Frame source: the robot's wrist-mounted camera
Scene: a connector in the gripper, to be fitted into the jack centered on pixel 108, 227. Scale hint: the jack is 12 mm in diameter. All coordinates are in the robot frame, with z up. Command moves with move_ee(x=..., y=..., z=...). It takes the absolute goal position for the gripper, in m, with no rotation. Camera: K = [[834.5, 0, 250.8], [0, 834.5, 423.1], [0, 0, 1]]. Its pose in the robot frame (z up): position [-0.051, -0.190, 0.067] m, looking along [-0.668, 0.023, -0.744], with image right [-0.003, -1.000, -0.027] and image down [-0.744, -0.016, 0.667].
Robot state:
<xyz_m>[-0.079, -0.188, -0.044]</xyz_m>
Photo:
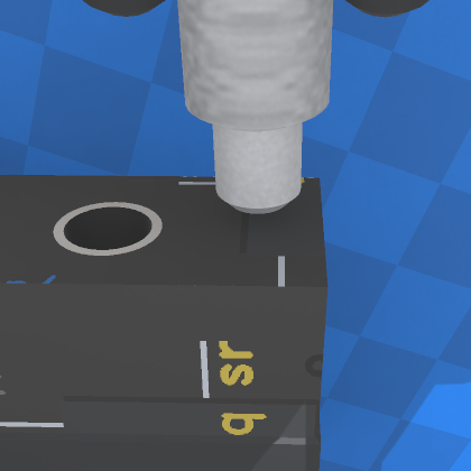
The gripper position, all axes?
[-0.079, -0.188, -0.044]
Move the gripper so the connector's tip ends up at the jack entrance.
move_ee(x=-0.081, y=-0.168, z=-0.039)
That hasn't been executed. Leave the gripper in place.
move_ee(x=-0.079, y=-0.188, z=-0.044)
